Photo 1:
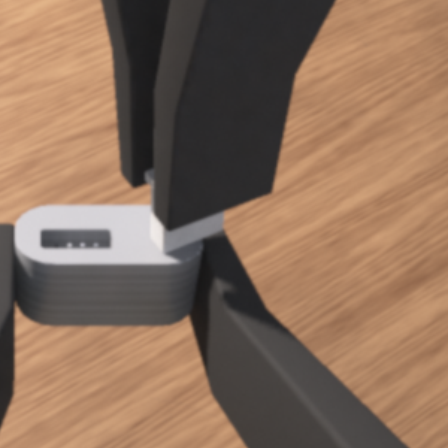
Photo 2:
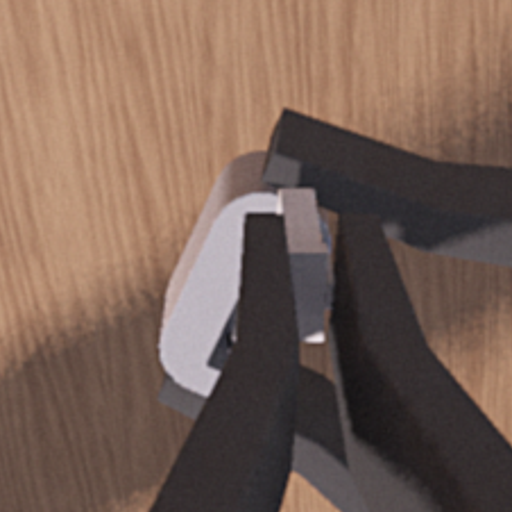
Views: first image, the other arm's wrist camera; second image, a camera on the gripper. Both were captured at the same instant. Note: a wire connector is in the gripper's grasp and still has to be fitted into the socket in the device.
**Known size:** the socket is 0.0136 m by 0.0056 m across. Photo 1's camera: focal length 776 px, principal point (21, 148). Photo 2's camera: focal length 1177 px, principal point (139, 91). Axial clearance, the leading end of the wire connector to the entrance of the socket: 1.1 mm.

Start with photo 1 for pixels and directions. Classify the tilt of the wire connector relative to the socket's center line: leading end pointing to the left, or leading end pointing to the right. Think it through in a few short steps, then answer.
Leading end at (186, 234)
10 mm back along its center line: (188, 195)
If it were straight, that would be at (193, 191)
The difference has a component of 4.9 px to the left
At about 5.64 px/mm, that's 4.9 / 5.64 = 0.9 mm
Its back end leans asin(0.9 / 10) = 5° that way, so its leading end points to the right
Answer: Right

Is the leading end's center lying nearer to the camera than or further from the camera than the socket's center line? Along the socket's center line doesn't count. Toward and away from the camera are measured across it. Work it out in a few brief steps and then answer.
Photo 1: leading end at (186, 234), socket at (76, 238)
Photo 2: leading end at (294, 226), socket at (238, 337)
Let g be the gap along the axis, d the offset away from photo 1's camera, and s the offset to the right in photo 1
s ≈ 20.5 mm
In photo 1 it looks 2.1 mm out along the axis: 0.77 g + 0.64 d - 0.06 s = 2.1
In photo 2 it looks -15.9 mm out along the axis: 0.52 g - 0.45 d - 0.72 s = -15.9
Solving: g = 1.1 mm, d = 3.8 mm
Answer: Further

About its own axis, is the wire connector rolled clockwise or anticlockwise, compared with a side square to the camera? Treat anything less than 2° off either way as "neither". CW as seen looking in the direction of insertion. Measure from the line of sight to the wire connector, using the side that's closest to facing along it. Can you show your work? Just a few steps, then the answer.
Across its leading end, its midline runs from (156, 246) to (216, 222)
Square to the camera, that would run from (152, 232) to (222, 236)
So it's rolled about 33° anticlockwise
Answer: Anticlockwise

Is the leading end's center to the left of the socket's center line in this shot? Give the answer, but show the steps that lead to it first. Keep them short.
Leading end at (186, 234), socket at (76, 238)
Gap along the axis ≈ 1.1 mm
Pushed straight in, it lands at (186, 238)
Its miss has a component of 109.2 px to the right
Scale that way ≈ 5.34 px/mm
Offset = 109.2 / 5.34 = 20.4 mm
Answer: No

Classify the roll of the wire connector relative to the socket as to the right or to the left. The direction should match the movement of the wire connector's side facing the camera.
Right

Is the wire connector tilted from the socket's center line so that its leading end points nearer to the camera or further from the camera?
Further

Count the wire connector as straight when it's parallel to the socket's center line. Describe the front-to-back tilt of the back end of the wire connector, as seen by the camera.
Leaning toward the camera
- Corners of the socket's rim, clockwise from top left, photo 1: (40, 229), (111, 229), (113, 248), (40, 248)
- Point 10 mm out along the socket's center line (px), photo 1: (78, 196)
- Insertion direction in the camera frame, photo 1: [0.00, 0.84, 0.55]
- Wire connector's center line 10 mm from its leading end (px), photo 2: (300, 267)
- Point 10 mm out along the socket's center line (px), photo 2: (237, 374)
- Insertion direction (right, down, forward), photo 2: [0.09, -0.34, 0.94]
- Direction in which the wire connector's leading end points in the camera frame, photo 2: [0.04, -0.46, 0.88]
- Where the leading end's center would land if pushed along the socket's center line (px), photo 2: (294, 223)
